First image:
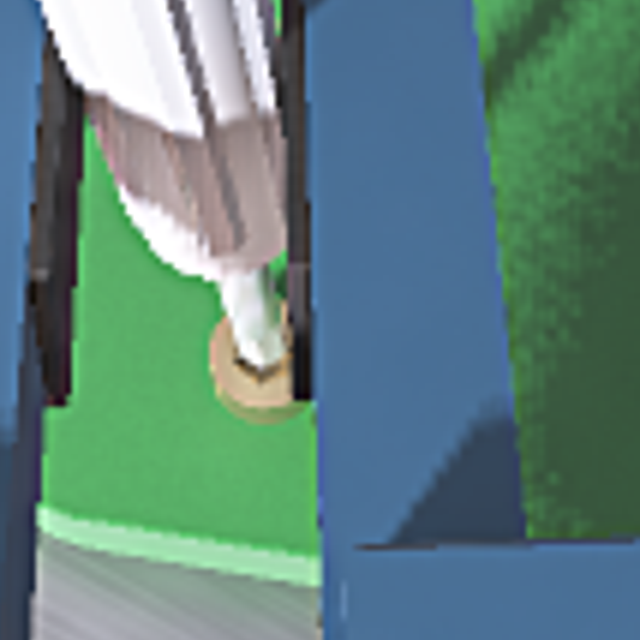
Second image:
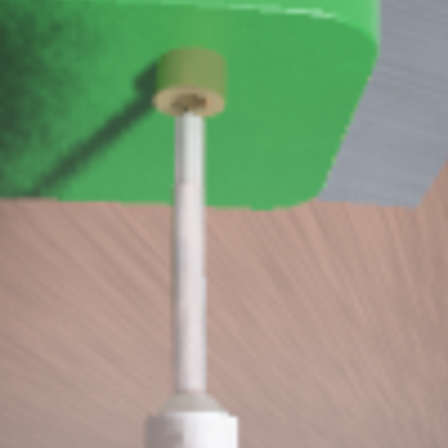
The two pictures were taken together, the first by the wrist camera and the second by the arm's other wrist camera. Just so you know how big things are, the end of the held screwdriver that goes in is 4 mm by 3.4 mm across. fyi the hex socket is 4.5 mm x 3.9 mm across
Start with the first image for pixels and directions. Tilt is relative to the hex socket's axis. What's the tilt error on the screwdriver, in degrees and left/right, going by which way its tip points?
2.7° right
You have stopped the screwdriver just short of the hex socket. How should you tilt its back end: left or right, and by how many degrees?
Right, 2.7°
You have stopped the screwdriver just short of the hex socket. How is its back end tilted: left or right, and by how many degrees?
Left, 2.7°
